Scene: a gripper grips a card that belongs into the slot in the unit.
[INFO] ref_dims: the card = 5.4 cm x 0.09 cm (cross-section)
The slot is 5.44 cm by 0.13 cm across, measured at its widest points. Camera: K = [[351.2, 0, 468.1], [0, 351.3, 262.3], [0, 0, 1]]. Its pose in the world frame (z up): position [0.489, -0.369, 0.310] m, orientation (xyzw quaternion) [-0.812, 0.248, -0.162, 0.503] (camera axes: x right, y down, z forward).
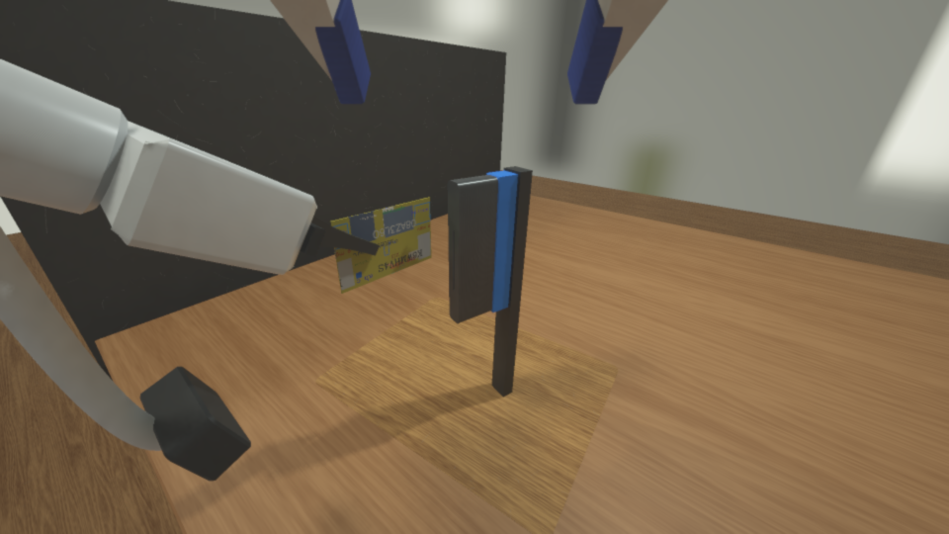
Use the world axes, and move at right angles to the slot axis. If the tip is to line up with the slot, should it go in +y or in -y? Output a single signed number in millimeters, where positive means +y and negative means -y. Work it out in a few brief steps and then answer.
Move down in the image ≈ 31.5 mm, along [0.00, -0.44, -0.90]
Move away from the camera ≈ -10.6 mm, along [0.00, 0.90, -0.44]
y: 31.5 × -0.44 + -10.6 × 0.9 = -23.4 mm
Answer: -23.4
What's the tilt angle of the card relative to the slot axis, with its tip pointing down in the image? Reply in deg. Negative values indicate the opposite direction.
-5
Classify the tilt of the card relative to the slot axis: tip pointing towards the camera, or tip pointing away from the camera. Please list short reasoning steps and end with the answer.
If it were straight, the card would be seen about 64° from end-on
It's seen about 52° from end-on
Its rear end leans 64 - 52 = 12° towards the camera, so its tip points away from the camera
Answer: away
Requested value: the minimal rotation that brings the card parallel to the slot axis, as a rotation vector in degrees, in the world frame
[0, -1, -13]
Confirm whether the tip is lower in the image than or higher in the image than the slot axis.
higher
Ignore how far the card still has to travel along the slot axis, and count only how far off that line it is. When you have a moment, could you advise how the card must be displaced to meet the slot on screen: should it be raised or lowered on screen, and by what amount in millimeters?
Lowered, 31.5 mm
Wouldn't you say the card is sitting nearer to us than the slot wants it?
No
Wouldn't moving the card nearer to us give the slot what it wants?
Yes
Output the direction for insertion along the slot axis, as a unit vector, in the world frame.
[1.00, 0.00, 0.00]
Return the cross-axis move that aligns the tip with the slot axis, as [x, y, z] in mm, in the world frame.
[0.0, -23.6, -23.5]
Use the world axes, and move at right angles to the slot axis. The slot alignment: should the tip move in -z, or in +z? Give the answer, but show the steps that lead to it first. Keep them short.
Move down in the image ≈ 31.5 mm, along [0.00, -0.44, -0.90]
Move away from the camera ≈ -10.6 mm, along [0.00, 0.90, -0.44]
z: 31.5 × -0.9 + -10.6 × -0.44 = -23.7 mm
Answer: -z
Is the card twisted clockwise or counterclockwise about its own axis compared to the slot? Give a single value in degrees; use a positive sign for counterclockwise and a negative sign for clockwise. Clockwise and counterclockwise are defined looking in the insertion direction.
0
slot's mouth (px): (453, 261)
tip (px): (430, 228)
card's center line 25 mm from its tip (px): (407, 236)
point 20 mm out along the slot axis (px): (432, 267)
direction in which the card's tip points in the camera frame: [0.67, -0.31, 0.67]
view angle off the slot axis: 62°
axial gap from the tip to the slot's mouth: 8.0 mm
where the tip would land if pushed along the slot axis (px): (438, 226)
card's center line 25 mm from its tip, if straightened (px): (403, 234)
